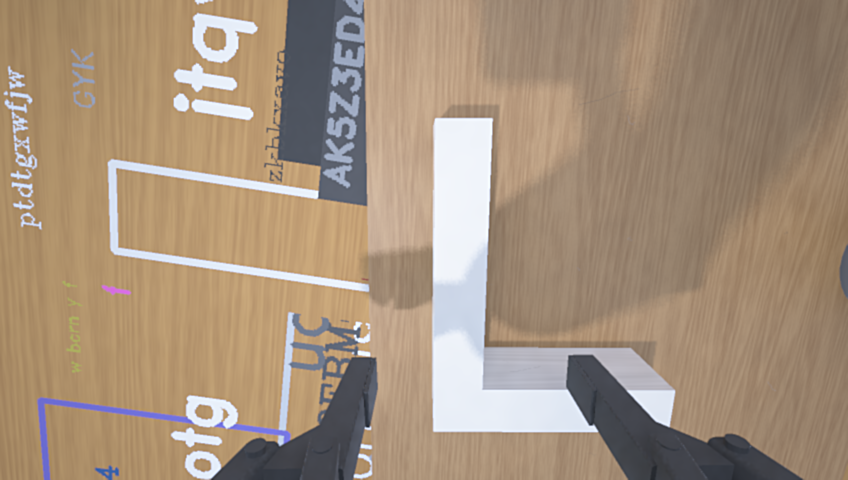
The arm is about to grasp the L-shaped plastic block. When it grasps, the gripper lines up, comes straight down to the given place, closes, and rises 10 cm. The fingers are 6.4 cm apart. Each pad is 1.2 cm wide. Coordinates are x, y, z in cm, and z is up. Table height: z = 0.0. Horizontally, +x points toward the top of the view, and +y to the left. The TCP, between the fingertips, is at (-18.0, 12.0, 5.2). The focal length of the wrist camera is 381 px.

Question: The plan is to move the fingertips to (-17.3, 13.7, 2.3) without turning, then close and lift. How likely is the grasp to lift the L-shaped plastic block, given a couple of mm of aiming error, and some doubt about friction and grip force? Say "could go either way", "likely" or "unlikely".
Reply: likely

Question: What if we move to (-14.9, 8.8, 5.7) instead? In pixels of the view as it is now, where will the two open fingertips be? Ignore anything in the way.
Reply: (476, 290) and (685, 287)

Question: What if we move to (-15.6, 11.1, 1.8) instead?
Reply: (408, 275) and (563, 273)

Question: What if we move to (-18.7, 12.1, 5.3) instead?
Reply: (374, 392) and (562, 390)

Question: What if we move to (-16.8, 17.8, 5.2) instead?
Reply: (203, 341) and (395, 339)

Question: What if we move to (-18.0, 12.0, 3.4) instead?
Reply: (382, 345) and (548, 343)

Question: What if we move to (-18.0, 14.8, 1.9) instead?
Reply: (321, 328) and (472, 327)

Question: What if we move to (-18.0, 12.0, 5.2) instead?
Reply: (377, 371) and (566, 369)

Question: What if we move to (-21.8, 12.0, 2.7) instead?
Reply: (387, 418) and (537, 417)
